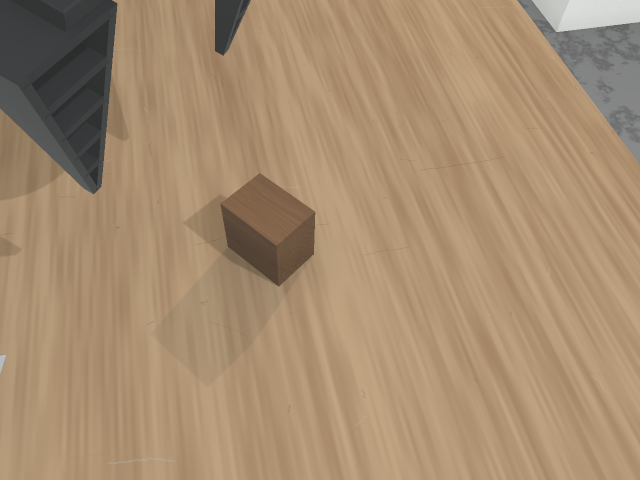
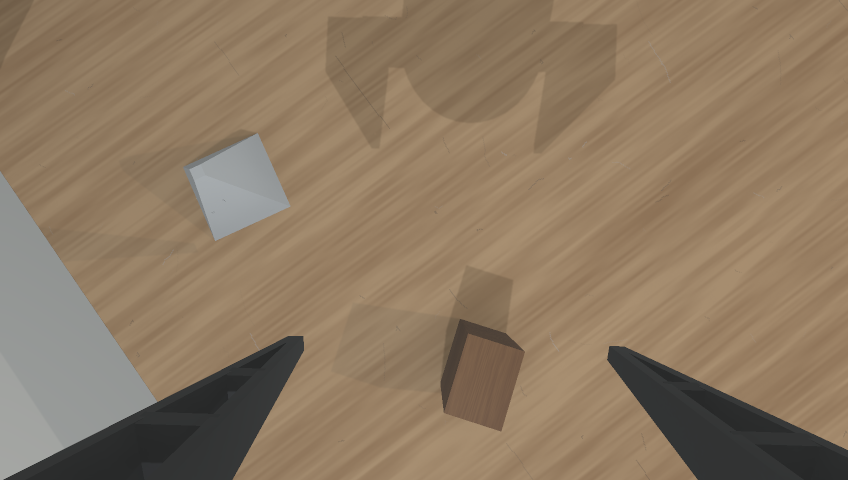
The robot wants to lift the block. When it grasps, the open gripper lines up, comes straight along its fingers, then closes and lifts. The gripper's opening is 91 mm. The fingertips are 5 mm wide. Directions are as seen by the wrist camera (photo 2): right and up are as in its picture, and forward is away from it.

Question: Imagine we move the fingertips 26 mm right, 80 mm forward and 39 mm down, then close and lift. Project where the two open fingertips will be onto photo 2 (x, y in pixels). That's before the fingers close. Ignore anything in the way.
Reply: [404, 368] and [573, 374]

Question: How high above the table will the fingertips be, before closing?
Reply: 27 mm

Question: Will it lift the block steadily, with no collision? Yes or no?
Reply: Yes

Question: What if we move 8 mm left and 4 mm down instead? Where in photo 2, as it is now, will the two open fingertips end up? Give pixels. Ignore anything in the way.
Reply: [276, 355] and [580, 365]

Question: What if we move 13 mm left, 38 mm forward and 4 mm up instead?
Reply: [306, 305] and [526, 312]

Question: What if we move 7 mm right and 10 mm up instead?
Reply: [327, 308] and [631, 317]
